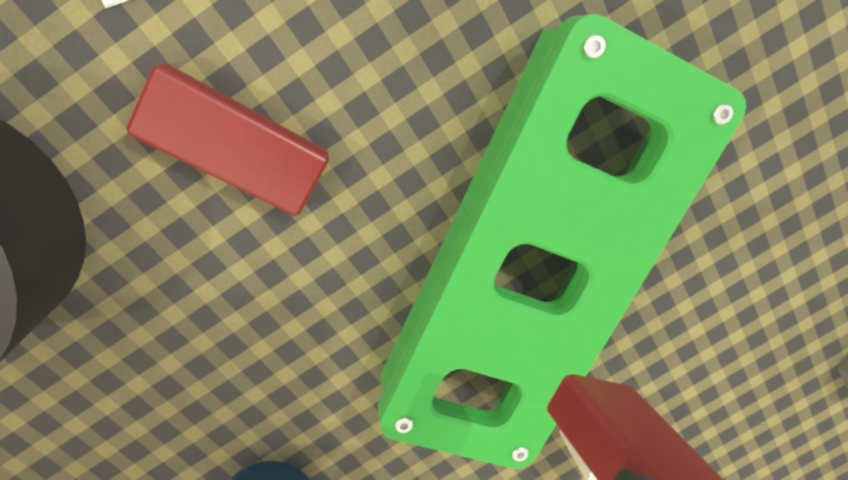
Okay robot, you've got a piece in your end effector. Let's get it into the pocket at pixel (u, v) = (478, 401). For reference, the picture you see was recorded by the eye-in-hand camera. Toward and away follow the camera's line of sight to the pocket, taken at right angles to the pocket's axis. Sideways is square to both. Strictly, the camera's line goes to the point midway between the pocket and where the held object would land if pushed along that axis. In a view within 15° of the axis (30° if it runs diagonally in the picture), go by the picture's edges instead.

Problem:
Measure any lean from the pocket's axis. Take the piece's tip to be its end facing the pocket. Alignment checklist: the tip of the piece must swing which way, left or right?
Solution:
right
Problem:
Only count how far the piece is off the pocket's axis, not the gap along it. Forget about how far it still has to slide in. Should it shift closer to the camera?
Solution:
No
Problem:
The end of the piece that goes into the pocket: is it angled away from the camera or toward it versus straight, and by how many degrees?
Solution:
Toward the camera, 7.1°
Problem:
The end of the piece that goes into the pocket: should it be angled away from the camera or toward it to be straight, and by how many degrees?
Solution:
Away from the camera, 7.1°
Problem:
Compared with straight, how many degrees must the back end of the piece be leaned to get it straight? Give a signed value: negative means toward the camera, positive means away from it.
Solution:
-7.1°
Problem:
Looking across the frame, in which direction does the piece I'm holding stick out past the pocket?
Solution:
To the right.
